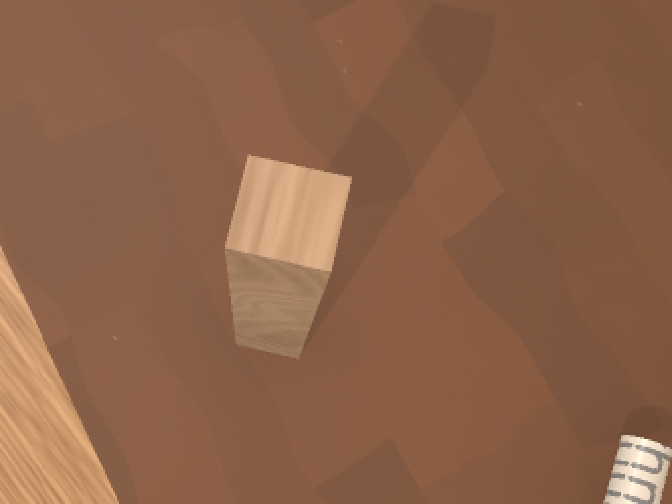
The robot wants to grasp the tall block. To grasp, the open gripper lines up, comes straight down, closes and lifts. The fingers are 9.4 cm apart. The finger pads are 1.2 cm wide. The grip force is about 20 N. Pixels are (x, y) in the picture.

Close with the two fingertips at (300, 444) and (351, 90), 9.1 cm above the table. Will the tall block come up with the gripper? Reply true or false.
true
